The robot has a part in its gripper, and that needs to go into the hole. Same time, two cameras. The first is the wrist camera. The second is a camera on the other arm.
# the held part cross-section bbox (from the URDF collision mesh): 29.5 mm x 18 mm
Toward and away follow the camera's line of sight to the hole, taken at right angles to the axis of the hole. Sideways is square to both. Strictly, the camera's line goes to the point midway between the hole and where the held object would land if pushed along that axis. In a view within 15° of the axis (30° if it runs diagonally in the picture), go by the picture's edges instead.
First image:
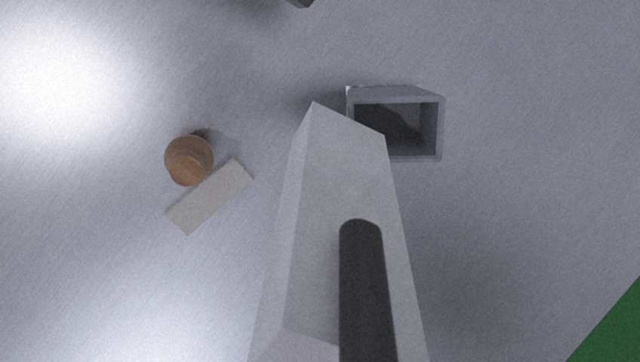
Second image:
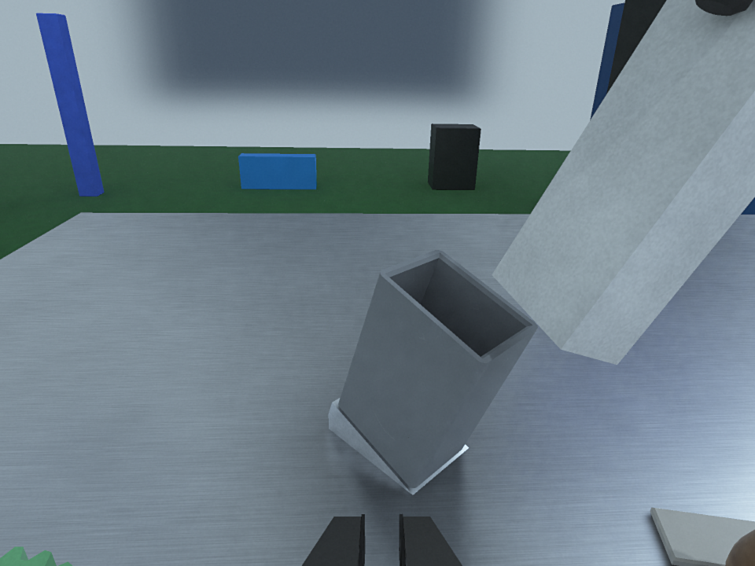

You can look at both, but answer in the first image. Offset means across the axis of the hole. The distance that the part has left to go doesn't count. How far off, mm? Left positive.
23.0 mm
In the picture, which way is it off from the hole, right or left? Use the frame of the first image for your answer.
left
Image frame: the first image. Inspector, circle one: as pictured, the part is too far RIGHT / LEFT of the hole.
Left
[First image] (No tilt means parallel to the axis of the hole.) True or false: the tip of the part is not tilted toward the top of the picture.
False
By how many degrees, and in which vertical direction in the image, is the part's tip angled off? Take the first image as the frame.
18° up
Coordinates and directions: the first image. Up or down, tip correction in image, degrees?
Down 18°
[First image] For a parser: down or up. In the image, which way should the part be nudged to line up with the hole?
up
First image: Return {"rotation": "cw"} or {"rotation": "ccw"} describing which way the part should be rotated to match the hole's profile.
{"rotation": "ccw"}
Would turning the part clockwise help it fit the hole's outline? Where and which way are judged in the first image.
No.
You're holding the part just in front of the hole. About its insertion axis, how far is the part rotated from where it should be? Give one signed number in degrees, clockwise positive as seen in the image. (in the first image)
+29°
